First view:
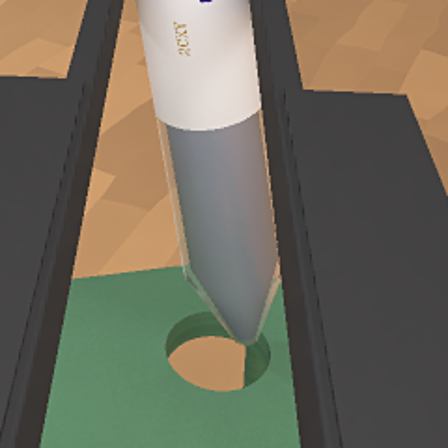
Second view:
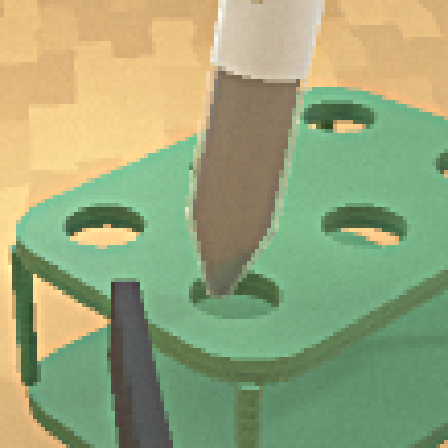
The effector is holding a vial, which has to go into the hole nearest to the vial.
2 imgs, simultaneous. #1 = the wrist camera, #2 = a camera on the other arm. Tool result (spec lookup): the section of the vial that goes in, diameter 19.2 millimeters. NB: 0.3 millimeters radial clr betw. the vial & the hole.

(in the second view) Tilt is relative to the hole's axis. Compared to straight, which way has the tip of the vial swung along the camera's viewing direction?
Toward the camera
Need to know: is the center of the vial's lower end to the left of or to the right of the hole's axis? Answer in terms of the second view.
left
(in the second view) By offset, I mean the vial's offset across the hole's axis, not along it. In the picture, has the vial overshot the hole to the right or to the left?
It has overshot to the left.
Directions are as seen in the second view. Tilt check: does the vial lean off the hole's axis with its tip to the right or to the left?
left
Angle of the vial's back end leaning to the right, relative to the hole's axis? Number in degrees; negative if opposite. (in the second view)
8
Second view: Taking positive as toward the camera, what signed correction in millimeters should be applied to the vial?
-3.8 mm
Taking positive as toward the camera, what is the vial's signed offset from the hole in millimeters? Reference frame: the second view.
+3.8 mm
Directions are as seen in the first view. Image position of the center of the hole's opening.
(217, 349)
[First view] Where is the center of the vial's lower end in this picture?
(245, 336)
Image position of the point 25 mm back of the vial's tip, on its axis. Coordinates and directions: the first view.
(228, 225)
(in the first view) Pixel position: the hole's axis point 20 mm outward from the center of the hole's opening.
(222, 260)
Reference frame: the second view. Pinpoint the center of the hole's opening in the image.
(235, 294)
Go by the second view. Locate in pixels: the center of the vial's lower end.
(217, 294)
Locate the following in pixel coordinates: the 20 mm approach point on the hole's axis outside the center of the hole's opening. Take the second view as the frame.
(237, 212)
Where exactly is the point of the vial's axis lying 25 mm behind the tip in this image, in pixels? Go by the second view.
(237, 186)
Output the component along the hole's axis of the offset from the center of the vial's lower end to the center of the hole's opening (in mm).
2.2 mm
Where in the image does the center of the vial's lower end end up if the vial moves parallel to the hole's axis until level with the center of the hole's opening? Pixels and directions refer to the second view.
(217, 303)
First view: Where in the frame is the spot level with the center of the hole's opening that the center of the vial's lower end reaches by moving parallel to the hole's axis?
(245, 345)
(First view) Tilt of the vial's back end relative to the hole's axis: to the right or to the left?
left
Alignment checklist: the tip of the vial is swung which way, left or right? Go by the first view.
right
